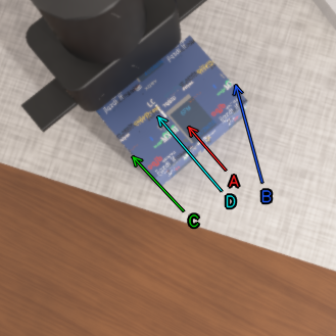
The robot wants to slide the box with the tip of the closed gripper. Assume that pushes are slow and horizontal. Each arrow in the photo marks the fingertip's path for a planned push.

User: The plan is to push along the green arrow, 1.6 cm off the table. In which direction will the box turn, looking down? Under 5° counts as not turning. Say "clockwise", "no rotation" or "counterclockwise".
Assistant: clockwise
